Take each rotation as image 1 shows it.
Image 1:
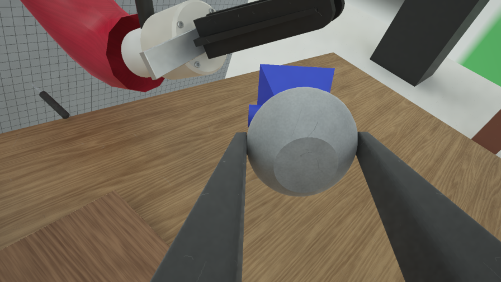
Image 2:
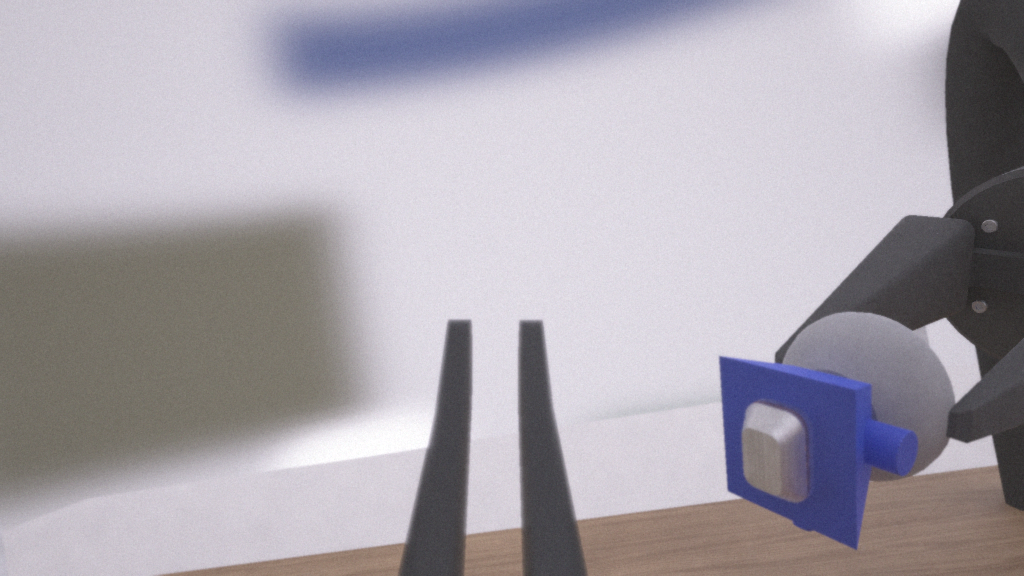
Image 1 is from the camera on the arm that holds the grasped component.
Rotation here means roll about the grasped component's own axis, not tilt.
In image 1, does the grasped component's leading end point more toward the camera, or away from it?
away

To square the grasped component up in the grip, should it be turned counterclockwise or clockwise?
counterclockwise
